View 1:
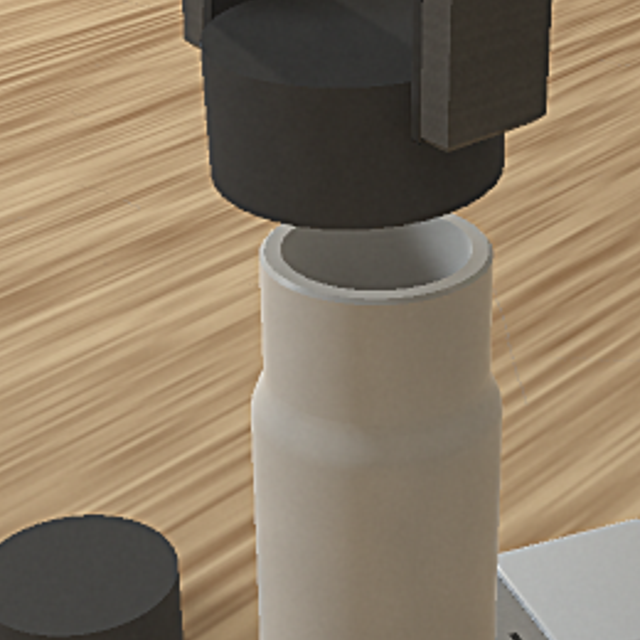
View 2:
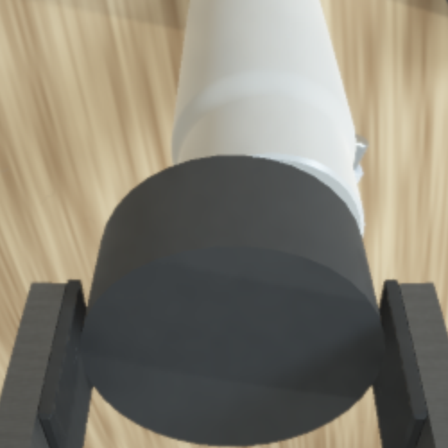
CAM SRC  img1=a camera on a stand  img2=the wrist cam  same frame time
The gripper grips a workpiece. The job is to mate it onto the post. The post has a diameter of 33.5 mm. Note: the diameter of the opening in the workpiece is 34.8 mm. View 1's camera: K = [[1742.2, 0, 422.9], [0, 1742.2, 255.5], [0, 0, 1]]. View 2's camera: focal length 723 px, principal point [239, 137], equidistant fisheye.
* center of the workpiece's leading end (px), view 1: [357, 166]
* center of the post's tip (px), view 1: [376, 247]
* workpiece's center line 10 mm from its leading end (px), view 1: [355, 96]
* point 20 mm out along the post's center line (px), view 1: [376, 116]
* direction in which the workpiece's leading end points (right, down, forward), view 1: [0.02, 0.89, 0.46]
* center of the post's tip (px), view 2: [268, 235]
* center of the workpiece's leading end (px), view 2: [231, 265]
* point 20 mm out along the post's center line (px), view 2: [274, 320]
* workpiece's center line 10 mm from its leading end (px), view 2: [232, 313]
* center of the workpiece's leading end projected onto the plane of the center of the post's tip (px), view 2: [231, 194]
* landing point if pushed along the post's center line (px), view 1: [358, 281]

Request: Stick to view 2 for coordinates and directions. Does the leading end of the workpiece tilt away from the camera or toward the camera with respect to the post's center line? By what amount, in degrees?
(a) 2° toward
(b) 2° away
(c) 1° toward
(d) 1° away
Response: b

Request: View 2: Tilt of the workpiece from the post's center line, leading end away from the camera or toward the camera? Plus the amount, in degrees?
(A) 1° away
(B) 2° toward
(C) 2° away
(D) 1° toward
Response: C

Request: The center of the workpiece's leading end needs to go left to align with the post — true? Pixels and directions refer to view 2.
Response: no

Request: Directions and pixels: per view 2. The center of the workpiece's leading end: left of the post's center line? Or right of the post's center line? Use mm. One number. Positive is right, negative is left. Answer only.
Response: -6.0

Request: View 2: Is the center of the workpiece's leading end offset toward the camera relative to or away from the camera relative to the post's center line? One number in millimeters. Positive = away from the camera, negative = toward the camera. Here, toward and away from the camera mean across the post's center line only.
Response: -9.2

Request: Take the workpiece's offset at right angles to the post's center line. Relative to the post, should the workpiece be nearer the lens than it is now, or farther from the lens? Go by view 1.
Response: Farther

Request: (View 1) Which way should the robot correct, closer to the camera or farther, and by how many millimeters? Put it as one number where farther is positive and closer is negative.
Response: +10.7 mm
